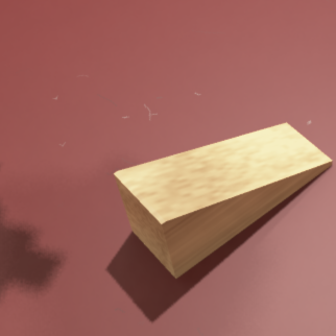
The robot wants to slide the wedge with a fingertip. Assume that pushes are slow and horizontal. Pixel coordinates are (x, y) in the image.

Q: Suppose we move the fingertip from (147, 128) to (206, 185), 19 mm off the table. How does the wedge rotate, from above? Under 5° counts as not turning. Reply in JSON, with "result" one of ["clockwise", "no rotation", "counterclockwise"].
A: {"result": "no rotation"}
